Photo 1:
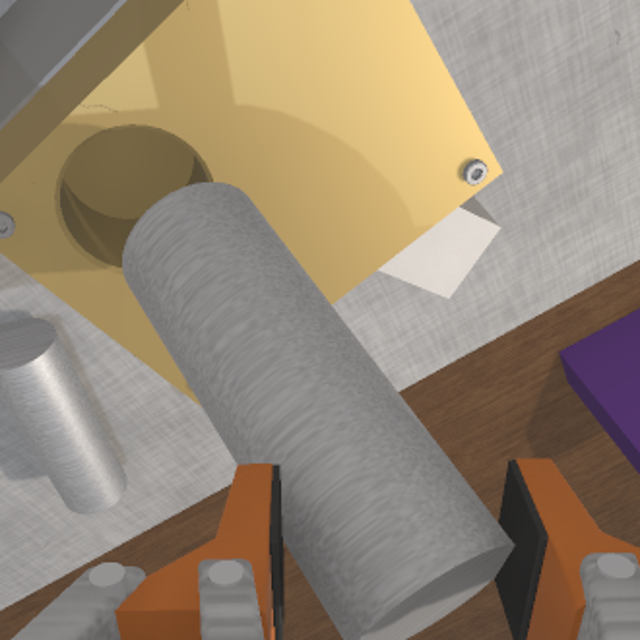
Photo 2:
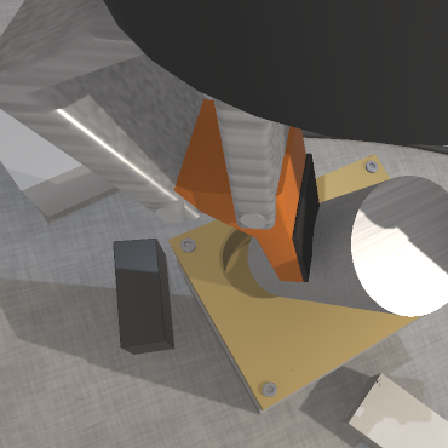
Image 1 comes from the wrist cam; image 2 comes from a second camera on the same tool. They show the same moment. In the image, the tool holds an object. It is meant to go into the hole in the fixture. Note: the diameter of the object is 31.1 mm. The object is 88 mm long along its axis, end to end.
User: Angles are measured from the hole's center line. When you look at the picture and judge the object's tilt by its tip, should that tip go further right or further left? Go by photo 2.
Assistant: The tip should go further right.
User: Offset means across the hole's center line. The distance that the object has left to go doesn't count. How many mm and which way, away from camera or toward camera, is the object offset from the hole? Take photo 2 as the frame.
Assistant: 3.1 mm toward the camera.
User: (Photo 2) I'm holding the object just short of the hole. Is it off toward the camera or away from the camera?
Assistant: It's off toward the camera.
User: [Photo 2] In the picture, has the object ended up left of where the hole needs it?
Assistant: No
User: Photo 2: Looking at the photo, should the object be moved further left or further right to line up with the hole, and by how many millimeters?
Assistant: Further left, 9.3 mm
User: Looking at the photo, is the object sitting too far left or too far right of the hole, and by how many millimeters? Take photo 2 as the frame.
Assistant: Too far right, 9.3 mm
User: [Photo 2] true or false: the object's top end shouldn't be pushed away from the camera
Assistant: false
